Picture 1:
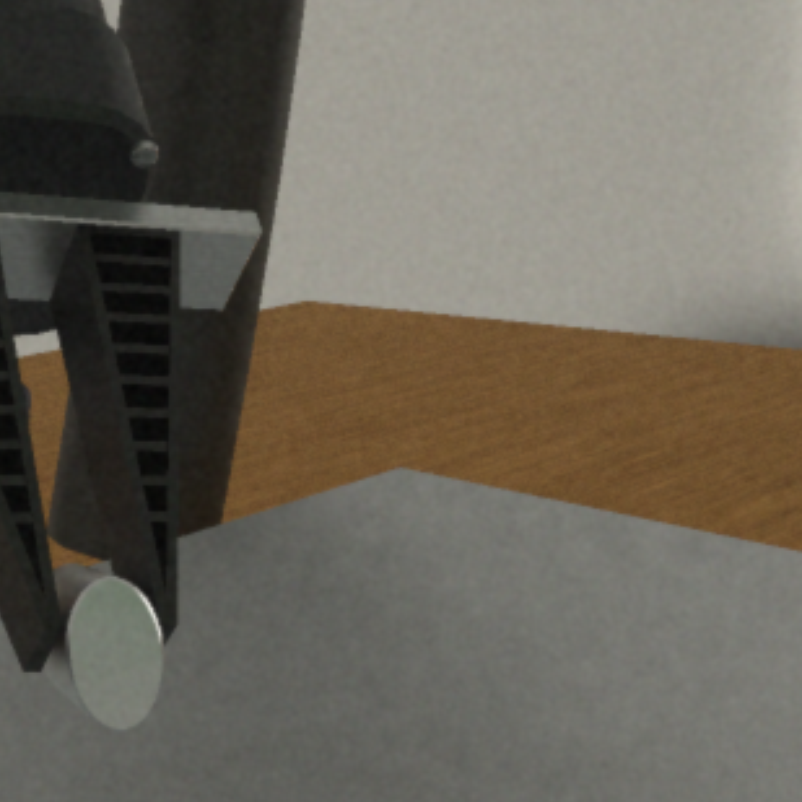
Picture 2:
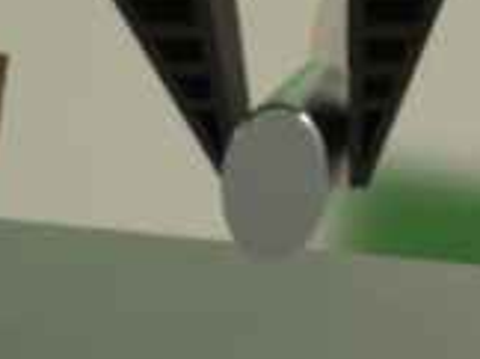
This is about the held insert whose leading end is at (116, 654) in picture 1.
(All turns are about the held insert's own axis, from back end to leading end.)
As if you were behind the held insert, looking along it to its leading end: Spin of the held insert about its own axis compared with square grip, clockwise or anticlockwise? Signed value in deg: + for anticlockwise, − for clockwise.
-8

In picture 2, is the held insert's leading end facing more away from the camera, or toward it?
Away
